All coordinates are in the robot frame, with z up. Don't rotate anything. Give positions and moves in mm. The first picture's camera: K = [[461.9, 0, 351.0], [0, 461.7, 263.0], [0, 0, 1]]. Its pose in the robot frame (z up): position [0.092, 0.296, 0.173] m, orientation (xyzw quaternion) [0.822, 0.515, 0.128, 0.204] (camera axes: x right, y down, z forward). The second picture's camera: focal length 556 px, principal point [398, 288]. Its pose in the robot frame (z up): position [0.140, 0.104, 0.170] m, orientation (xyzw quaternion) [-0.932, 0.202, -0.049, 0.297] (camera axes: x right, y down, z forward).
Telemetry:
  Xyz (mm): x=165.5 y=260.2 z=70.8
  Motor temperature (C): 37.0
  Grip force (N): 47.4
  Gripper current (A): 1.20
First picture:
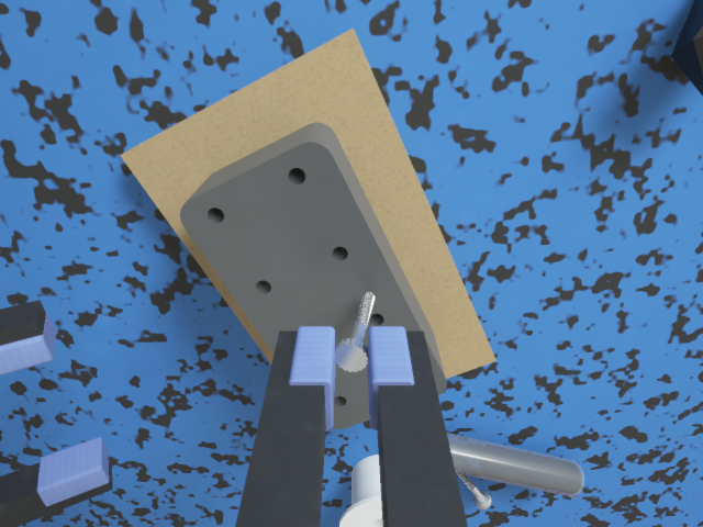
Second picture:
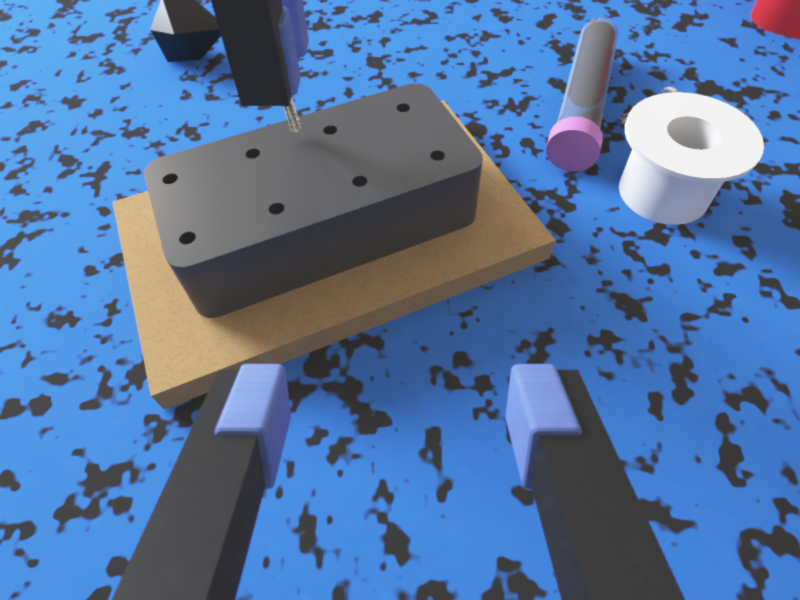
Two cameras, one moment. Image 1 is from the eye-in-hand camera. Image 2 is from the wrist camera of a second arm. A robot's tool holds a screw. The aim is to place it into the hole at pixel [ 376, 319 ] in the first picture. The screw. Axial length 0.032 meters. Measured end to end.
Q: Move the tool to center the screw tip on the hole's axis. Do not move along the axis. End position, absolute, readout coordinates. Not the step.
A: x=177.1 y=257.8 z=70.8

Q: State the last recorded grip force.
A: 47.4 N

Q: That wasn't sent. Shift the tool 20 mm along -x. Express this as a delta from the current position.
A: x=-20.0 y=0.0 z=0.0
